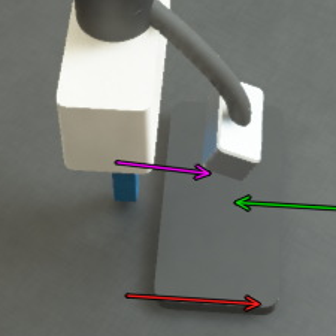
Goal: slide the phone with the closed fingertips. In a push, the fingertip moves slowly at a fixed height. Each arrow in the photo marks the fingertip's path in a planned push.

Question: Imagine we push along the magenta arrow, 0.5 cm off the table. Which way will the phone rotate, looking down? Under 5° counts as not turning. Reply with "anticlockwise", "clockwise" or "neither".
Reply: clockwise
